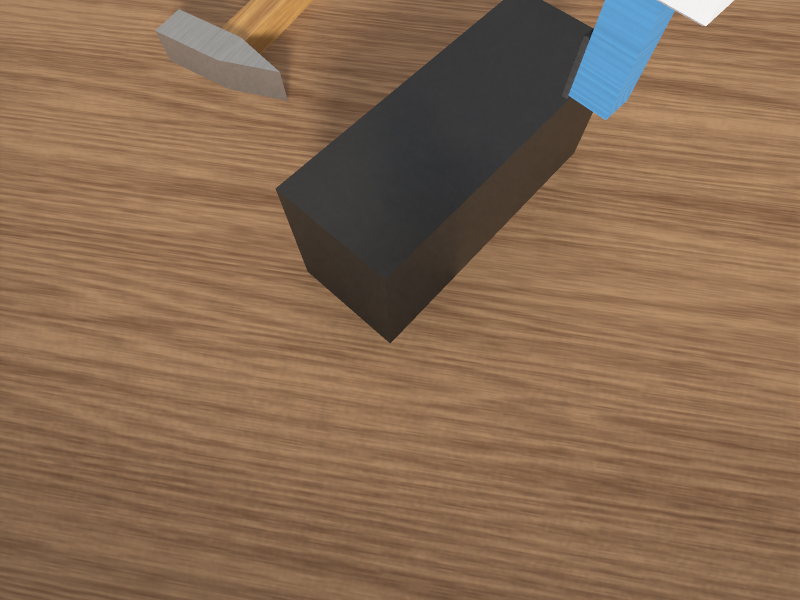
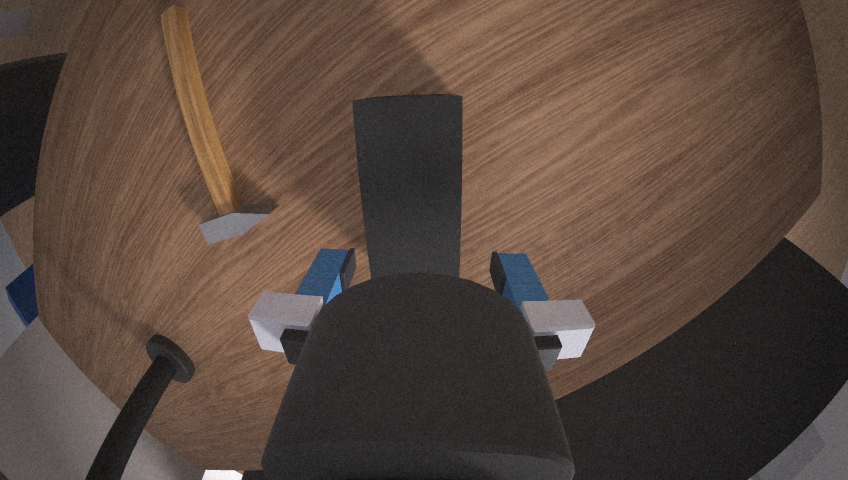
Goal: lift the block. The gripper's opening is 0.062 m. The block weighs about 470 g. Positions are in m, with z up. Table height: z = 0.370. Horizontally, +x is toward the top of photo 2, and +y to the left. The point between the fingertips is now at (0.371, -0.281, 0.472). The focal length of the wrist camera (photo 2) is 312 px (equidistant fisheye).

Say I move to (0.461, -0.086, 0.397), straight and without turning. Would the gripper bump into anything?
No.

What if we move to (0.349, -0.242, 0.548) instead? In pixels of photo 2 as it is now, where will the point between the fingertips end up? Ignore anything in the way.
(301, 429)

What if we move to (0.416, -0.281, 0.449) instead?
(423, 149)
